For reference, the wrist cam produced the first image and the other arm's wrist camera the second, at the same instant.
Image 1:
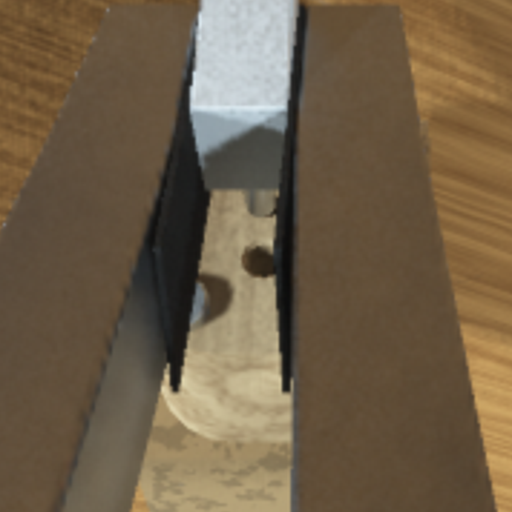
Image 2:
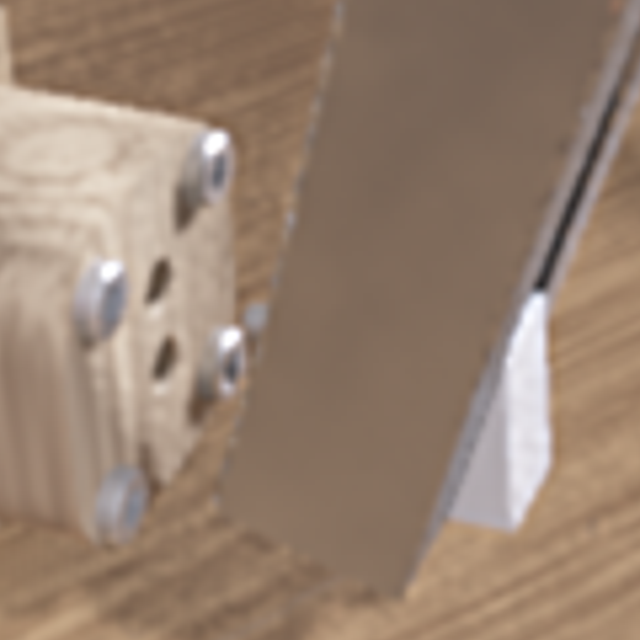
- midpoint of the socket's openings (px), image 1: [266, 228]
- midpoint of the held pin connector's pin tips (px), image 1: [262, 173]
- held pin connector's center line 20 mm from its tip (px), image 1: [247, 62]
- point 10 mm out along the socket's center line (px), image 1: [260, 177]
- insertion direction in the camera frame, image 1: [0.00, 0.60, 0.80]
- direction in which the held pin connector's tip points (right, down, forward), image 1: [0.00, 0.57, 0.82]
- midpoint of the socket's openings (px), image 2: [162, 326]
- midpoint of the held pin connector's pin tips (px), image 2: [254, 361]
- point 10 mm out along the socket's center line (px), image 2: [271, 349]
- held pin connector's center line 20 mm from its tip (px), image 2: [479, 403]
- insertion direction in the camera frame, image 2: [-0.93, -0.15, 0.33]
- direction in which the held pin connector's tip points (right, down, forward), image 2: [-0.93, -0.12, 0.35]
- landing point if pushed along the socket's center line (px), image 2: [163, 341]
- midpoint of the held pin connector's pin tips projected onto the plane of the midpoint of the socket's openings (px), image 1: [267, 216]
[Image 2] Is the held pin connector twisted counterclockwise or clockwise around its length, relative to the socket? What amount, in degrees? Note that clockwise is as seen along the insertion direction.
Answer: 0°
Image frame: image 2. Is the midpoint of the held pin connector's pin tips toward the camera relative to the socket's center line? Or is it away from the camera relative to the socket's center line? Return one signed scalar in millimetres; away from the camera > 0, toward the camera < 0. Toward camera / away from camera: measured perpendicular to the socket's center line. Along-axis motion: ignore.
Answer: 1
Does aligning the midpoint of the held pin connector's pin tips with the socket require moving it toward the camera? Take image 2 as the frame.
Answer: yes
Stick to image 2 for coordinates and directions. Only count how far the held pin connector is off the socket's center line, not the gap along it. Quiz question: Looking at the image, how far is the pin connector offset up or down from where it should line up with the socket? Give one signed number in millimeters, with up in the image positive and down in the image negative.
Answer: -1 mm
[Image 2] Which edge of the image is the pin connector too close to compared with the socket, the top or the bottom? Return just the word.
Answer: bottom
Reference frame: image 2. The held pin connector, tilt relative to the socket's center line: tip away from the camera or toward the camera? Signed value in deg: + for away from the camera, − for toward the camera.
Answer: 1
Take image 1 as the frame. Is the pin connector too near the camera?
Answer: No
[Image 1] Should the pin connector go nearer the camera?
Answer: Yes
